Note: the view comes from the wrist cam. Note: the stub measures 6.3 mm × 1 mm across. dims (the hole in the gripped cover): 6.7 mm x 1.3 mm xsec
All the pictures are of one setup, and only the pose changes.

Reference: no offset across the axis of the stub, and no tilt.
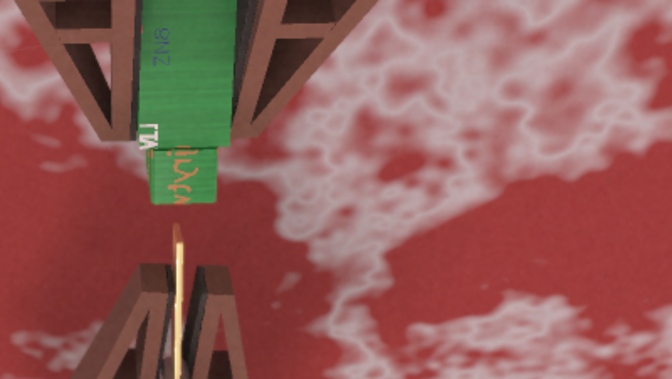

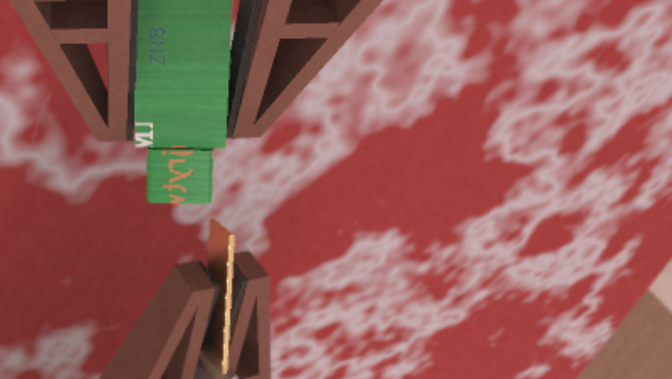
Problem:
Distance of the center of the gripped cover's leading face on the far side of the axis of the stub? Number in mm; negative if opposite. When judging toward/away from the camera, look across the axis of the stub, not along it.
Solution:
-3.9

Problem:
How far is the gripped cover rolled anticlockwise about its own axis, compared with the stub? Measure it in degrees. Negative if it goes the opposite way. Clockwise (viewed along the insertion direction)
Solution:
-28

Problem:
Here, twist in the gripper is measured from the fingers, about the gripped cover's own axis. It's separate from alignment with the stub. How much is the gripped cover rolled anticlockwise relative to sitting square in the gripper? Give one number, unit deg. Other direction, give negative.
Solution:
-6
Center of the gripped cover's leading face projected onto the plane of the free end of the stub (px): (178, 236)

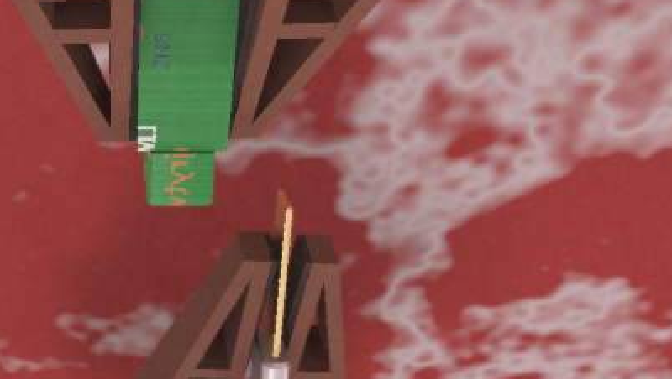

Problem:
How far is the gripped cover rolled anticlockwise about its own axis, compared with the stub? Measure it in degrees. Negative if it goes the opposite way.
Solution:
-1

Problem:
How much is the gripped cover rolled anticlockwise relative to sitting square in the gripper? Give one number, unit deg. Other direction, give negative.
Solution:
-1
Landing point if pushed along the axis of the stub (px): (176, 192)

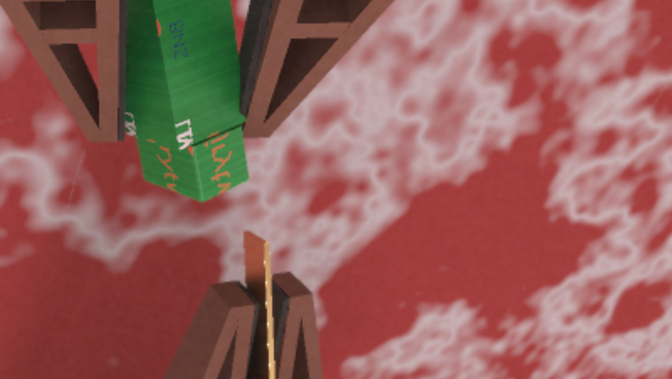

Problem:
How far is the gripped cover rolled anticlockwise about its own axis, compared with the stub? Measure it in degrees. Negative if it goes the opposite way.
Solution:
12

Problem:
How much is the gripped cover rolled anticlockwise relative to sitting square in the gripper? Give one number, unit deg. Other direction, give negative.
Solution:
32
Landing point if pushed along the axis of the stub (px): (199, 239)

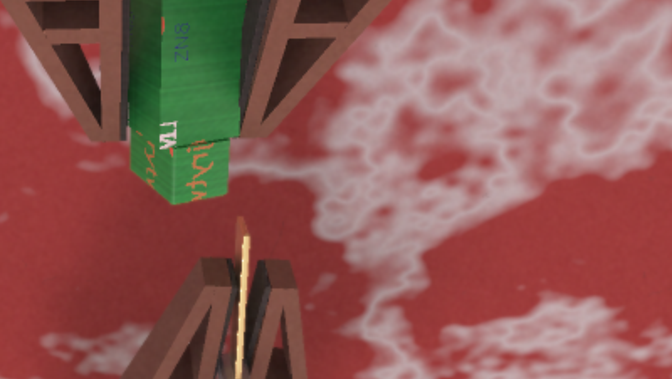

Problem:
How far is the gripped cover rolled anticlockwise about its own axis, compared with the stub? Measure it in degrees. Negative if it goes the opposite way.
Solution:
22

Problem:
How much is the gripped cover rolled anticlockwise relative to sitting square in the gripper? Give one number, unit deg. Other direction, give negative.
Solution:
22
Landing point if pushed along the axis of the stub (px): (176, 225)

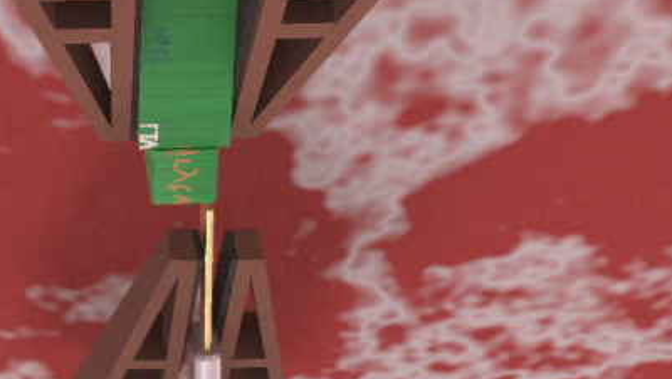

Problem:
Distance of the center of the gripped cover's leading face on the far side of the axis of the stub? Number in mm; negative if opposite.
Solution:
1.0

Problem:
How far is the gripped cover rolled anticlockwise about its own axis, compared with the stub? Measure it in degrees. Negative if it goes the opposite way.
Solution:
-1

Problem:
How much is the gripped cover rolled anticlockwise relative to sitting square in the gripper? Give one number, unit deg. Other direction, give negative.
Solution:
0
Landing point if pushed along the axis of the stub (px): (179, 195)

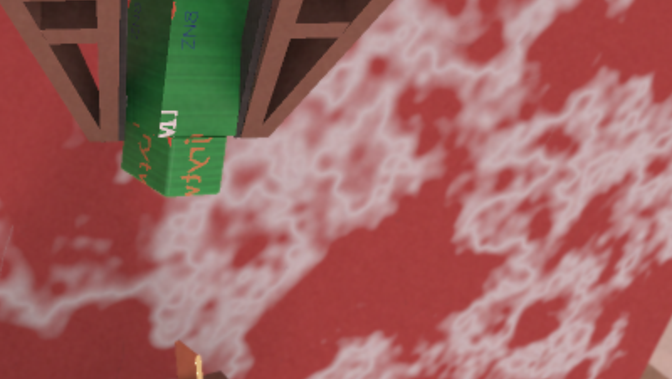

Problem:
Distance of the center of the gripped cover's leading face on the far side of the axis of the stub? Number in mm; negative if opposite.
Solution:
1.7

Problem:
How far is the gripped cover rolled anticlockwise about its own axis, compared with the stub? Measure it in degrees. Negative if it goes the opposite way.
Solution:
-1

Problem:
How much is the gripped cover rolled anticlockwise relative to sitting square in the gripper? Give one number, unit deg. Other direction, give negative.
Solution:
25
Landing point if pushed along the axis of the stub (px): (181, 343)

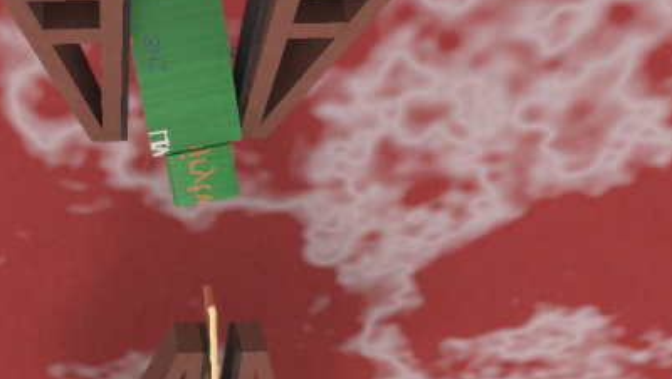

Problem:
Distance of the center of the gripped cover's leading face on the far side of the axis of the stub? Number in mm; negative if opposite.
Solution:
1.2

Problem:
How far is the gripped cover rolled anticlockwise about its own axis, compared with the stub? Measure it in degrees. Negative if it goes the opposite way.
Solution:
0

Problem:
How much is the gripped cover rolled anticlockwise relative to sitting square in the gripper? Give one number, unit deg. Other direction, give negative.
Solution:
0
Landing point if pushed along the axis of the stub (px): (205, 291)
